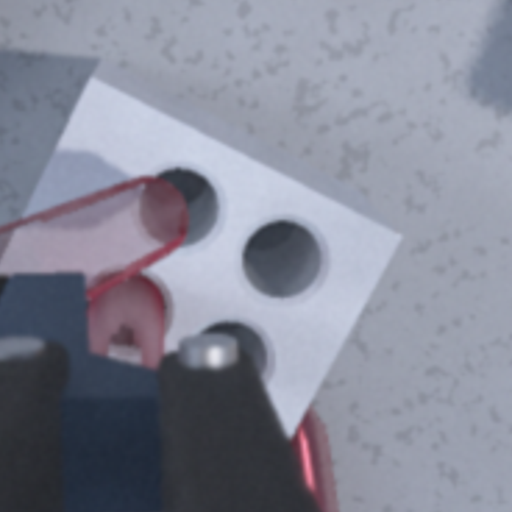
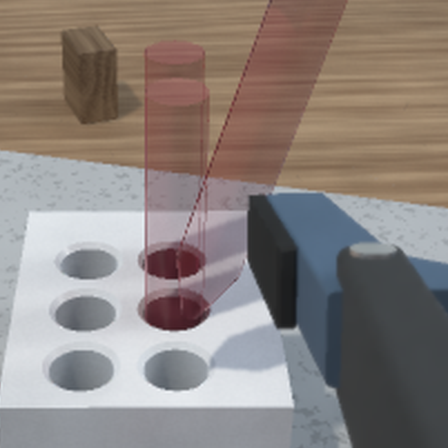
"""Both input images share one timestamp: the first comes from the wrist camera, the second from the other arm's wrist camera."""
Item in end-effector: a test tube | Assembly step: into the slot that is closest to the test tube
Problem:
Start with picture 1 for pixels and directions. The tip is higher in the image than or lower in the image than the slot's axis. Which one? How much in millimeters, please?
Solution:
Higher, 3.0 mm

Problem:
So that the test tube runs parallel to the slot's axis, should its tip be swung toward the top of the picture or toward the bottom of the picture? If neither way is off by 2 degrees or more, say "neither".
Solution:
neither

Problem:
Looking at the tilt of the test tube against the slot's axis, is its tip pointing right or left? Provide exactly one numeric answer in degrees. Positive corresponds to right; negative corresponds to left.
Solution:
+20

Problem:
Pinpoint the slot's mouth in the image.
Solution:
[179, 209]

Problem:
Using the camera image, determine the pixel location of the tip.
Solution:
[173, 206]

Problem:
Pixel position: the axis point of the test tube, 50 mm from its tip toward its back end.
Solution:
[49, 263]

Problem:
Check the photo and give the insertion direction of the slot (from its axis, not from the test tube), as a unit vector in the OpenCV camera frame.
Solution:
[-0.02, -0.24, 0.97]

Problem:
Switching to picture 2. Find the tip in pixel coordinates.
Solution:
[189, 315]

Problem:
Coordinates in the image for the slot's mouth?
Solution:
[176, 365]

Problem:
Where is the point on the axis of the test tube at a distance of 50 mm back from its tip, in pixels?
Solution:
[272, 95]

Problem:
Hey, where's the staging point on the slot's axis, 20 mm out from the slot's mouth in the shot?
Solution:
[177, 290]

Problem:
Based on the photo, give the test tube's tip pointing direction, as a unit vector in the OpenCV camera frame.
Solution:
[-0.30, 0.88, 0.38]

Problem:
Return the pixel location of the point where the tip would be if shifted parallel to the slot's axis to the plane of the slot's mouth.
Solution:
[187, 371]

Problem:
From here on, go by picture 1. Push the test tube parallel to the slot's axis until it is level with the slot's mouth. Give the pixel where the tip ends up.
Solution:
[172, 192]
